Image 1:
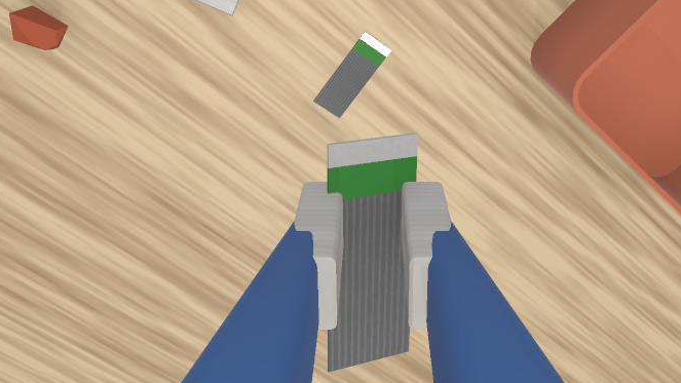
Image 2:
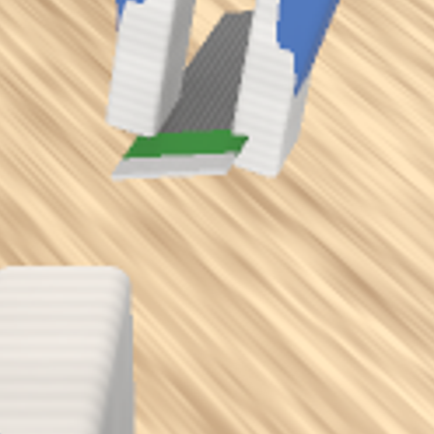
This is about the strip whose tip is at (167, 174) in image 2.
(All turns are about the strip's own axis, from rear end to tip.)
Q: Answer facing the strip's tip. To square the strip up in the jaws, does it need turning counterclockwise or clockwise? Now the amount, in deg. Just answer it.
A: 25° clockwise

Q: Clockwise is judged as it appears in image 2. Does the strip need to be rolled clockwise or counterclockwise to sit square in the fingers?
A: clockwise

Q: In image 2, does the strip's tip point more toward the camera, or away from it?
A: toward

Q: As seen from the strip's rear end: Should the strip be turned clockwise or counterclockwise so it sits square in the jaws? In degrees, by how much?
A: 25° counterclockwise

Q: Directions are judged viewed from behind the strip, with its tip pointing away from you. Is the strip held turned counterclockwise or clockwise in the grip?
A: clockwise
